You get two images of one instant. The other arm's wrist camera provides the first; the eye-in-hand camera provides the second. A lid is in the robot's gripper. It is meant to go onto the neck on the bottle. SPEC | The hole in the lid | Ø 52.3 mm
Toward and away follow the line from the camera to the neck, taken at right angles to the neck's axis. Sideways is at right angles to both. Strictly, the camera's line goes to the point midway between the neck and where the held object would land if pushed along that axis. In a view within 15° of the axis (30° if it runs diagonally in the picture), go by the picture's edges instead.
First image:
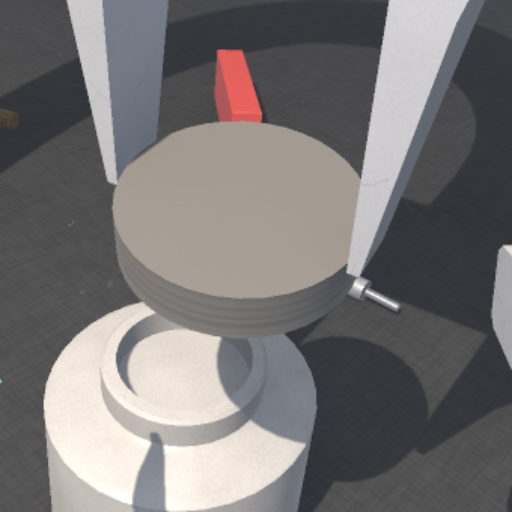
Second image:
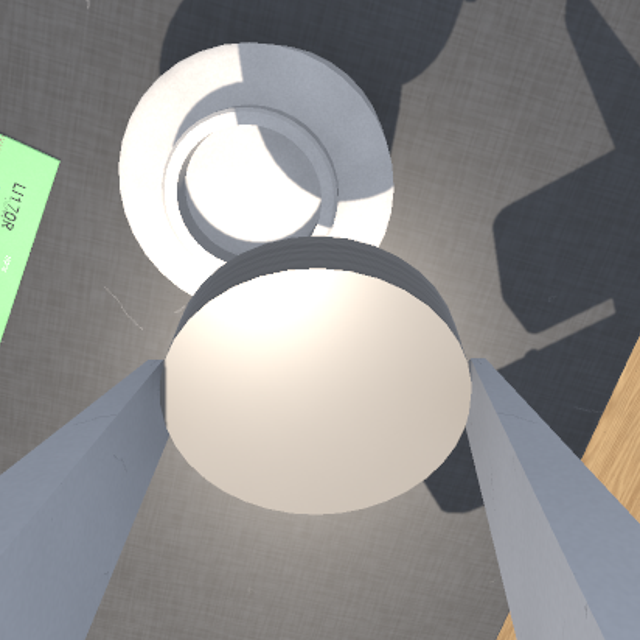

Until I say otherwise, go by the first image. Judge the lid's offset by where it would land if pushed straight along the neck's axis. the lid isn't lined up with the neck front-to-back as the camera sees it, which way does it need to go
back, away from the camera

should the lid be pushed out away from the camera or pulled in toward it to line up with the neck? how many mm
pushed out away from the camera, 28.1 mm

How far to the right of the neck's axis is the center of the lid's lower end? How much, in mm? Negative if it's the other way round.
12.3

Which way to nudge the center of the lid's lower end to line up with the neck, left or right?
left

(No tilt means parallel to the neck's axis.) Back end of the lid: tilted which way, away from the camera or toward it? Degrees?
Toward the camera, 9.2°

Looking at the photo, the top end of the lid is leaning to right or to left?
left

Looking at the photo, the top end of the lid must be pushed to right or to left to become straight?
right
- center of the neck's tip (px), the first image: (185, 355)
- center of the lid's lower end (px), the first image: (240, 238)
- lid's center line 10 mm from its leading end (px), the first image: (242, 207)
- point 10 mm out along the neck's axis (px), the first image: (186, 331)
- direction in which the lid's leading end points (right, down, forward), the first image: [-0.06, 0.77, 0.63]
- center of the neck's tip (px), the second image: (249, 198)
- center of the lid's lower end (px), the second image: (318, 363)
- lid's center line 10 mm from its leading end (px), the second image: (317, 395)
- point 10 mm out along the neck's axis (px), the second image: (243, 206)
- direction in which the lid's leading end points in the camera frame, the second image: [-0.04, -0.48, 0.88]
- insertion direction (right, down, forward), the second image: [0.00, -0.33, 0.94]
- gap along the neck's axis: 67.8 mm
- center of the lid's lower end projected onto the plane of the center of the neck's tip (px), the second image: (331, 260)
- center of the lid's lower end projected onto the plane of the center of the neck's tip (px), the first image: (221, 432)
